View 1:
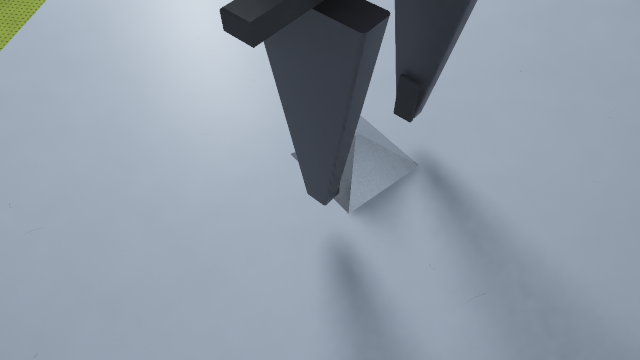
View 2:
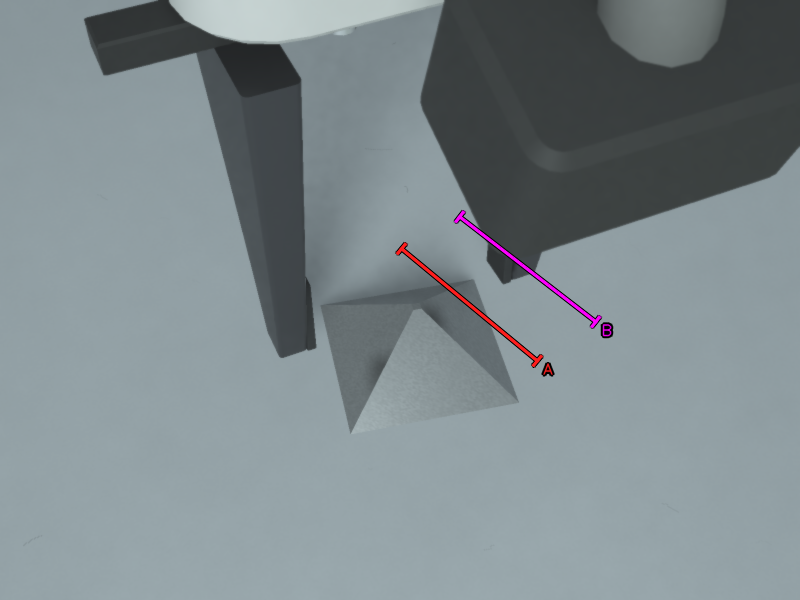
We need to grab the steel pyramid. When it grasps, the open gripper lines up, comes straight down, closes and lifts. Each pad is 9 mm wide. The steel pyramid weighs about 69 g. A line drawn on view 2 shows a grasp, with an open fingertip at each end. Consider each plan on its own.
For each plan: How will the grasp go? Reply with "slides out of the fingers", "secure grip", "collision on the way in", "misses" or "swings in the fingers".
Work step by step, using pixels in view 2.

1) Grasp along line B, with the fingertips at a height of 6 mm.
Open fingertips: [459, 216] and [595, 321]
Way in: clear.
Between the pads: nothing. They close 13 mm to the side of it.
Answer: misses

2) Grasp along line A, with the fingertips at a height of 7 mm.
Open fingertips: [401, 248] and [537, 360]
Way in: clear.
The fingers overlap it by 3 mm from their tips.
They meet a corner or a slope.
That's too steep for friction to hold.
Answer: slides out of the fingers
